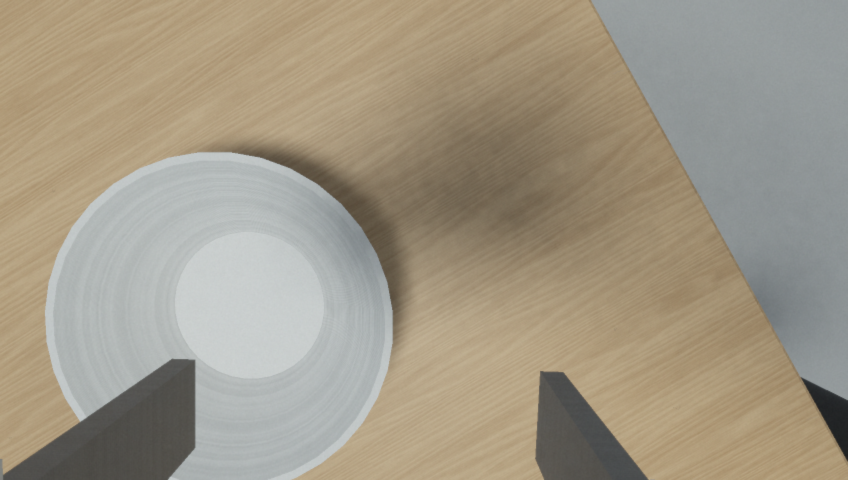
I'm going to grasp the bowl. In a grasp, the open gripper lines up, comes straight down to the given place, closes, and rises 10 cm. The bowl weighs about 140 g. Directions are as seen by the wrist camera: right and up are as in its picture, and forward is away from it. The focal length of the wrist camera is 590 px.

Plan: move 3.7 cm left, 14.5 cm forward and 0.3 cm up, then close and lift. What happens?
It swings in the fingers, since they grip too far from its center of mass.

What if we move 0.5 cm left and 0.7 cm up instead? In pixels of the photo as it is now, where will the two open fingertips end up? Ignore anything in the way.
(173, 374) and (515, 386)

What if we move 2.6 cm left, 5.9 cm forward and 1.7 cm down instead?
(187, 404) and (426, 411)

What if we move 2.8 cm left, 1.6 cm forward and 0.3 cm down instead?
(112, 397) and (419, 407)

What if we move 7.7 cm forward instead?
(278, 344) and (496, 352)

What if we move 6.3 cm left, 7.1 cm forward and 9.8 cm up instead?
(93, 67) and (318, 76)

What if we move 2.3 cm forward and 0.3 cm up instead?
(229, 368) and (520, 378)

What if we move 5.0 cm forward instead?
(258, 359) and (508, 368)
